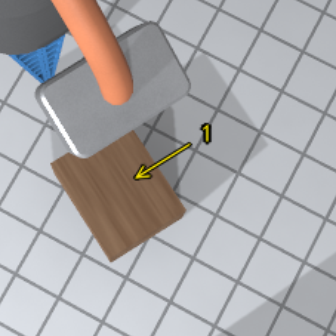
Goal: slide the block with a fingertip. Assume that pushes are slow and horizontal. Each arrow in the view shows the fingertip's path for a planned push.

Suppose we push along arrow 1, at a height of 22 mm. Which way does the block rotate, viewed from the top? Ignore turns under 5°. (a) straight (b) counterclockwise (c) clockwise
a
